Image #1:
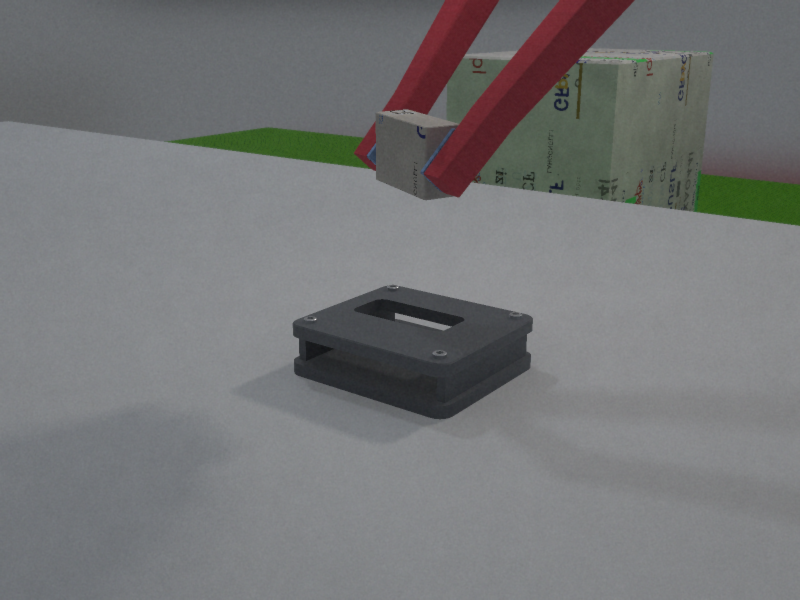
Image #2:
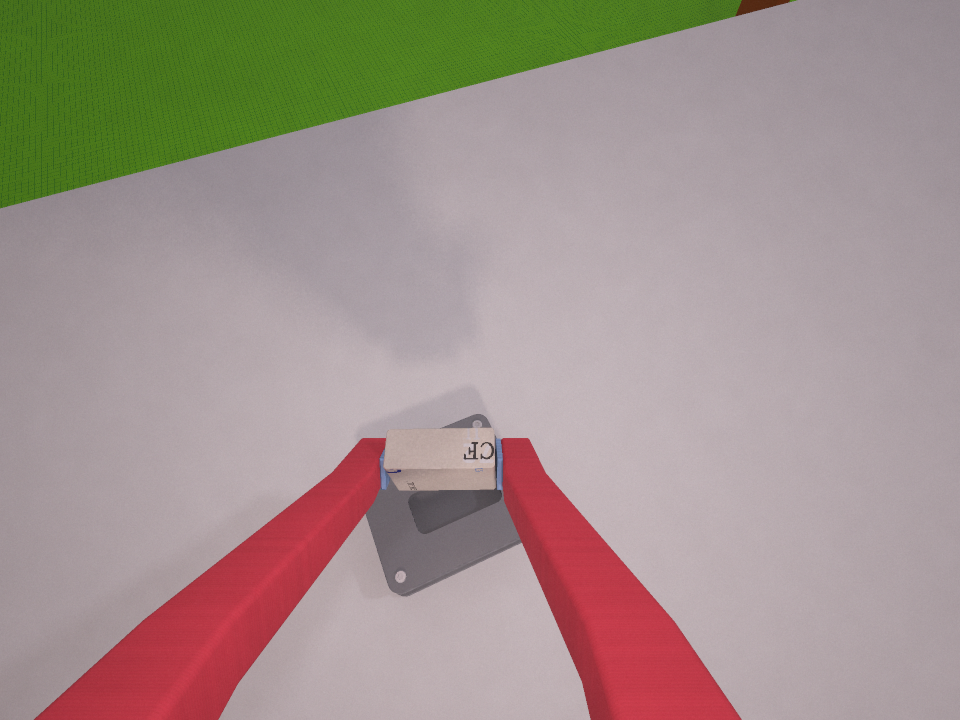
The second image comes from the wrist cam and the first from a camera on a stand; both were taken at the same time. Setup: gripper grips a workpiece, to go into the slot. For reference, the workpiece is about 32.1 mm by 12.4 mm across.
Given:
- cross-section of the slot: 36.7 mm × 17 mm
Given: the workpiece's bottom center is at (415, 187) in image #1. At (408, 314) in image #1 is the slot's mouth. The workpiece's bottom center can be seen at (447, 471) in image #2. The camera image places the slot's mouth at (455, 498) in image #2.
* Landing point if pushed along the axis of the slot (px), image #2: (453, 502)
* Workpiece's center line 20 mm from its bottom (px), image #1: (416, 124)

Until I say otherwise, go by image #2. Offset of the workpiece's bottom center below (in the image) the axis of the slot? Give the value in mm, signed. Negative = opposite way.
1.8

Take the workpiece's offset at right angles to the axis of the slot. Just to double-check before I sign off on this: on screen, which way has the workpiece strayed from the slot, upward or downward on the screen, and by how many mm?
Downward, 1.8 mm
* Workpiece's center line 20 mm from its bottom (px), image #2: (440, 450)
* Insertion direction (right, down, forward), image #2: [0.00, 0.49, 0.87]
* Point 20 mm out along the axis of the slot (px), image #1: (408, 256)
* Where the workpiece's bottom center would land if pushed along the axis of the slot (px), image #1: (414, 314)

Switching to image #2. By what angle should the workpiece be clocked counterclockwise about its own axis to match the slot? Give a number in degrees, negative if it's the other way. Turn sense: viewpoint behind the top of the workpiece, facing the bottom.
23.7
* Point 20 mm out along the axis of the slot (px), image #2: (452, 484)
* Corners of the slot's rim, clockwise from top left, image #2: (405, 497), (487, 461), (504, 499), (420, 536)
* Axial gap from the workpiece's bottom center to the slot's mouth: 42.8 mm
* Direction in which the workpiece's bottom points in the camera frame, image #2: [0.04, 0.51, 0.86]

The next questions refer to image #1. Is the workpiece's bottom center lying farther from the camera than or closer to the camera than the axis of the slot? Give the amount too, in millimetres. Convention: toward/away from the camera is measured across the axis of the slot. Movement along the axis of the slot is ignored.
Farther, 0.3 mm
